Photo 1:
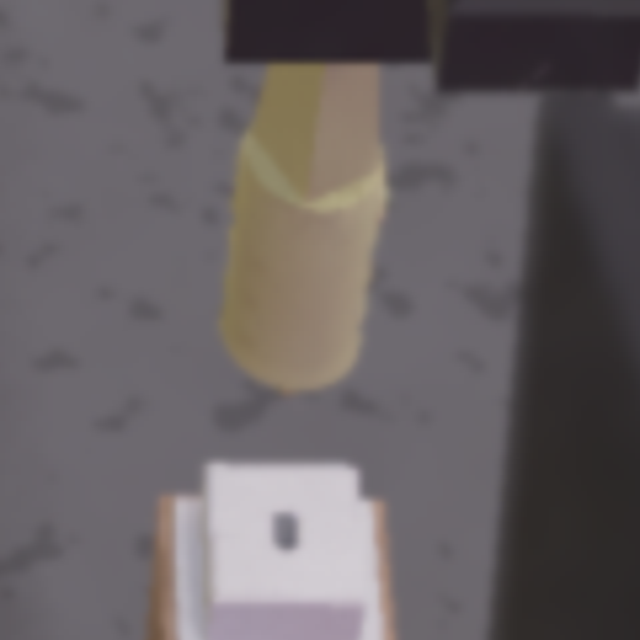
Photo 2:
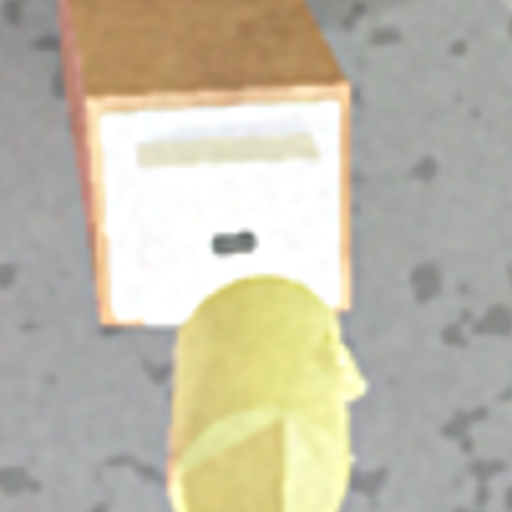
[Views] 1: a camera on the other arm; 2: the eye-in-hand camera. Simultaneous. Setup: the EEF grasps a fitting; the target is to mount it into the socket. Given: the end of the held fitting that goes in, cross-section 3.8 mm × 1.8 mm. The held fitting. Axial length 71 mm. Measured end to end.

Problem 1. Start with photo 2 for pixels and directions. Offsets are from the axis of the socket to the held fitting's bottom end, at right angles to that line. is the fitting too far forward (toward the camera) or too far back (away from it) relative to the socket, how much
too far forward, 1.9 mm

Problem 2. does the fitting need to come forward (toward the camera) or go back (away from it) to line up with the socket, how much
back, 1.9 mm

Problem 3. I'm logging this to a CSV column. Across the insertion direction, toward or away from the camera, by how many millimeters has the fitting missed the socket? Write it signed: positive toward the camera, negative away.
1.9

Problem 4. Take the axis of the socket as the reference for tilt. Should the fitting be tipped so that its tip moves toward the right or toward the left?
Its tip should move toward the left.

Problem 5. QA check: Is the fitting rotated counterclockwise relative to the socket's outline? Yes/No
Yes

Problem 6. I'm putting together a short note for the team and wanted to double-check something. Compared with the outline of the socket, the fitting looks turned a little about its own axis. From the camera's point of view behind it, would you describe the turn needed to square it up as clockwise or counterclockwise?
Clockwise

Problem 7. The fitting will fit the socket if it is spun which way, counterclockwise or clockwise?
clockwise

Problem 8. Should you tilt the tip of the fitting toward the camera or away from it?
toward

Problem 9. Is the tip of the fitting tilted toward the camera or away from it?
away

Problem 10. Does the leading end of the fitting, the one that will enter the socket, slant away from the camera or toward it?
away
